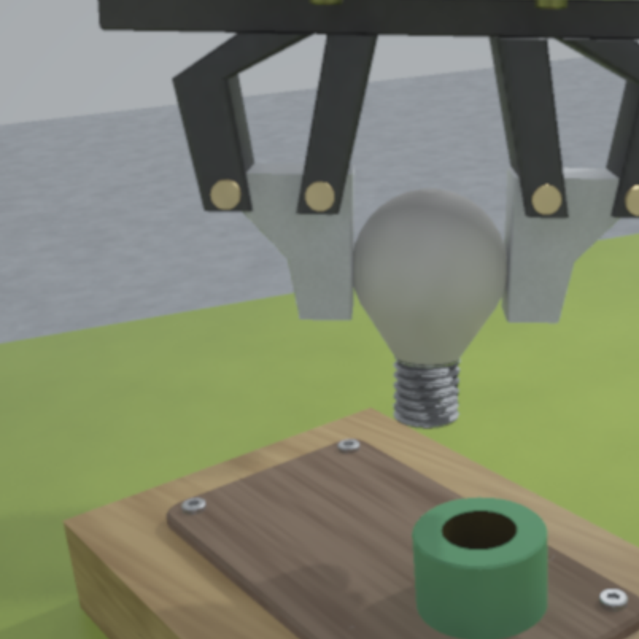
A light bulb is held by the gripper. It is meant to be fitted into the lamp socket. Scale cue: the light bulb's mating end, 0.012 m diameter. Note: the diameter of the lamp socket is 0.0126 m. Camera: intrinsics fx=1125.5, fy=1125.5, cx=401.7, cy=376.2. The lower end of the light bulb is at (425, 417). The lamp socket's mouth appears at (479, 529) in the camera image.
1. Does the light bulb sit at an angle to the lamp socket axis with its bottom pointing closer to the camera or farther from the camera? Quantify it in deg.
closer, 5°

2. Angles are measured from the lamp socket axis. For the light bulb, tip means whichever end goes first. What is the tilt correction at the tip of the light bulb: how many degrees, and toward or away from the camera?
5° away from the camera

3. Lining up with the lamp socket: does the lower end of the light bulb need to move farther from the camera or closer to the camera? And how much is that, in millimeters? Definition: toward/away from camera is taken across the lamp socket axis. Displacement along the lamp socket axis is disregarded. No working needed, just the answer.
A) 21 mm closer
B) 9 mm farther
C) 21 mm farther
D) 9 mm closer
A

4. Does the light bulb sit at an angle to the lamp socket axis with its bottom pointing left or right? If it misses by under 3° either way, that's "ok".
left

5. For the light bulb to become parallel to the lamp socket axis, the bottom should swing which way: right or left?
right
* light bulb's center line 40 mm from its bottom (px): (431, 194)
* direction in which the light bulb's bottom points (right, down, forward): [-0.02, 0.95, 0.32]
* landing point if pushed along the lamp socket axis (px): (428, 470)
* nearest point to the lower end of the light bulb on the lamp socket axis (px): (477, 473)
